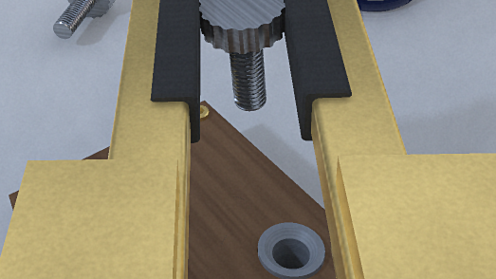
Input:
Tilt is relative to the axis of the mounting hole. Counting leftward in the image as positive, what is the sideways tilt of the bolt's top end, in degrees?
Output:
2°

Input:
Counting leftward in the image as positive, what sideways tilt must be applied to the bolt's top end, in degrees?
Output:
-2°

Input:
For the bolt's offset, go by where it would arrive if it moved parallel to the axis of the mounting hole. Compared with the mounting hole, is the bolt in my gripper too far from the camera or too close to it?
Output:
It's too far from the camera.

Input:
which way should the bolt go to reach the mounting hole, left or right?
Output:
right

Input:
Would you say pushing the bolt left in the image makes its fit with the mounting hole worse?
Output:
Yes

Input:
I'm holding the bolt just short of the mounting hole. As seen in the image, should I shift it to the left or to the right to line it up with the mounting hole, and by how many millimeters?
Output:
To the right, 9 mm

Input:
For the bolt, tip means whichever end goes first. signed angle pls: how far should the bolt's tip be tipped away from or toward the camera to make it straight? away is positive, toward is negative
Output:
-4°

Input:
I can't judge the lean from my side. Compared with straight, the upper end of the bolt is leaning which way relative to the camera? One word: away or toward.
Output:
toward

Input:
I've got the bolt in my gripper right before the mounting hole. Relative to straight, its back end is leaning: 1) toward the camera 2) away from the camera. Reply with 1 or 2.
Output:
1
